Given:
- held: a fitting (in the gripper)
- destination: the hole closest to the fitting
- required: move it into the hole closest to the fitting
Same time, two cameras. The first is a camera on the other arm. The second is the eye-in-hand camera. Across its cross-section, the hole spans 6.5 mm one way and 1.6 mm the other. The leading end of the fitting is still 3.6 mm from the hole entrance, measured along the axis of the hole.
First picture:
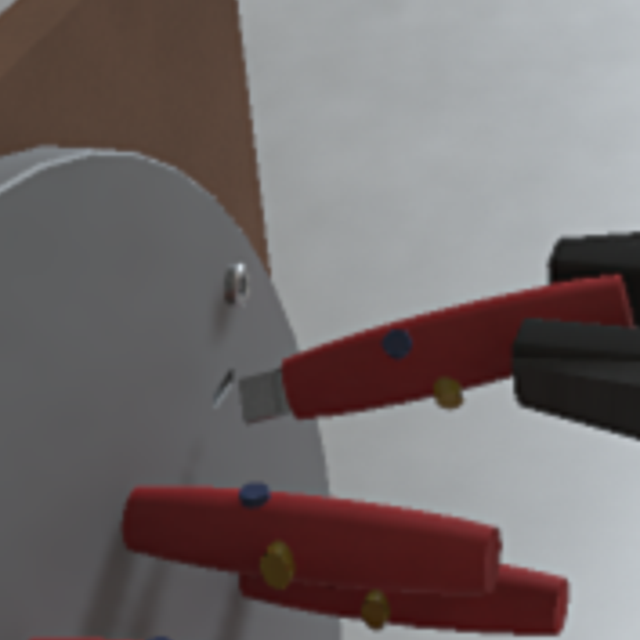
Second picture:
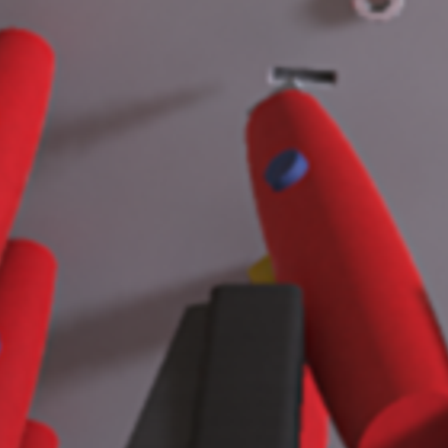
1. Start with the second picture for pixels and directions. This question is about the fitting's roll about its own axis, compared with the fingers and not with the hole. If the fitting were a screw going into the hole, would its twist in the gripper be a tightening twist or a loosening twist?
It would be a loosening twist of 33 degrees.

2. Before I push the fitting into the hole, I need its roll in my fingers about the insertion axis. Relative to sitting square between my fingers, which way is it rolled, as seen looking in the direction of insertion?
Counterclockwise

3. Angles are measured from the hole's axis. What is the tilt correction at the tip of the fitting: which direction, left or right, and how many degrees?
Right, 14°

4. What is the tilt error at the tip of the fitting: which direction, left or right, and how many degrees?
Left, 14°

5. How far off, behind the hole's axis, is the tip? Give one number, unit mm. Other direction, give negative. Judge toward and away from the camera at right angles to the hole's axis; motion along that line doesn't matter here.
0

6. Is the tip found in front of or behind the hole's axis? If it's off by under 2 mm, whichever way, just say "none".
none

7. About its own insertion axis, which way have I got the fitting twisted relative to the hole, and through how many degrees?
Counterclockwise, through 37 degrees.

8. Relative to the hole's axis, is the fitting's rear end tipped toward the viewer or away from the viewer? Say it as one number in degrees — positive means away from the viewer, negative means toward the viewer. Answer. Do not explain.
-14

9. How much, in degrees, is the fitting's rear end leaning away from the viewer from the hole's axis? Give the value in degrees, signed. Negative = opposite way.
-14
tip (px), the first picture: [242, 402]
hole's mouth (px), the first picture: [223, 388]
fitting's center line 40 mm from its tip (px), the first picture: [548, 325]
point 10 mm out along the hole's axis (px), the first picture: [298, 396]
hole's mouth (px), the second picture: [303, 77]
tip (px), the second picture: [272, 96]
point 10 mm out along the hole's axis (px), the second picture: [298, 144]
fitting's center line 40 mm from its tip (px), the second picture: [375, 348]
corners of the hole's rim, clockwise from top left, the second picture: [272, 69], [334, 73], [333, 85], [272, 81]
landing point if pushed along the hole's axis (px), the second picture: [274, 73]
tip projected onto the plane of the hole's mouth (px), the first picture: [214, 399]
